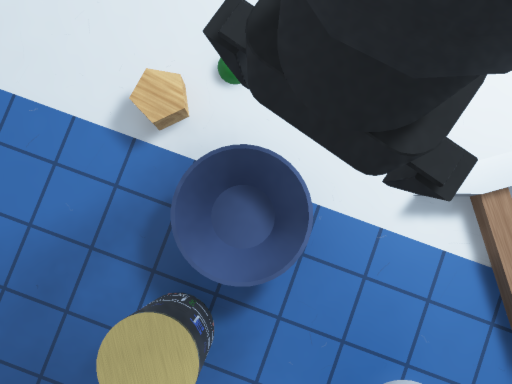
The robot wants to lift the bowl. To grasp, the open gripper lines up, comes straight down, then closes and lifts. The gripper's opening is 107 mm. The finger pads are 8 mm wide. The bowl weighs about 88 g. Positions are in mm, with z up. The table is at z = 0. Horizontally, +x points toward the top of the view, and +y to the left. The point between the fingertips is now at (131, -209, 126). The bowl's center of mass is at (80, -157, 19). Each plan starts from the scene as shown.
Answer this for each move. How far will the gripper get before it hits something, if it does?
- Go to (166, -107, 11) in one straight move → About 117 mm
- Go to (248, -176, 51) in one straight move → All the way
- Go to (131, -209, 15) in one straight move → All the way
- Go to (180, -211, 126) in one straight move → All the way
